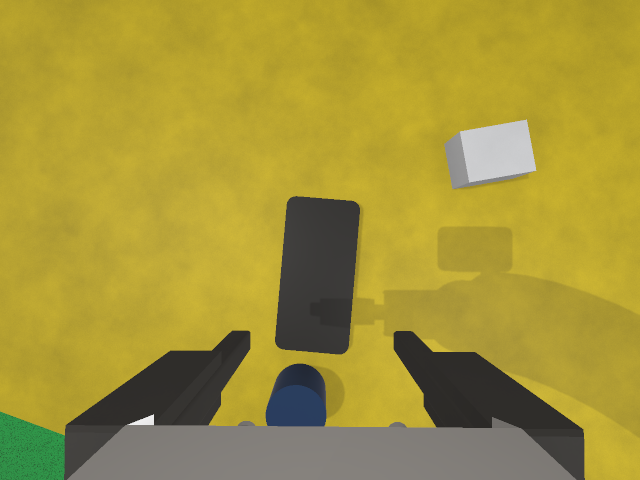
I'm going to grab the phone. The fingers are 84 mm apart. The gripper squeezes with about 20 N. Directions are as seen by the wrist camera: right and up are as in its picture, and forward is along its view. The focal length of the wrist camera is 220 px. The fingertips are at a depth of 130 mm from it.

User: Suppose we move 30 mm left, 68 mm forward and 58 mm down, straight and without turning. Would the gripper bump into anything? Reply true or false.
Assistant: false

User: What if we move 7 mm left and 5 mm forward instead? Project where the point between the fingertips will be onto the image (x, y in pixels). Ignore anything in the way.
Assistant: [310, 337]

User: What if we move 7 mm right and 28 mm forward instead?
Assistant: [331, 323]

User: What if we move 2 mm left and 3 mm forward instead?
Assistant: [318, 338]

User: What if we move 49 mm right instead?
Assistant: [405, 341]

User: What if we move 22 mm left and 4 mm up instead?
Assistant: [284, 333]

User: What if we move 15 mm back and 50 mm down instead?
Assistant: [322, 450]

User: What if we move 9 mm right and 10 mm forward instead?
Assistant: [335, 333]

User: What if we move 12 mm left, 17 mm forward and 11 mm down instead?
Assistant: [303, 346]
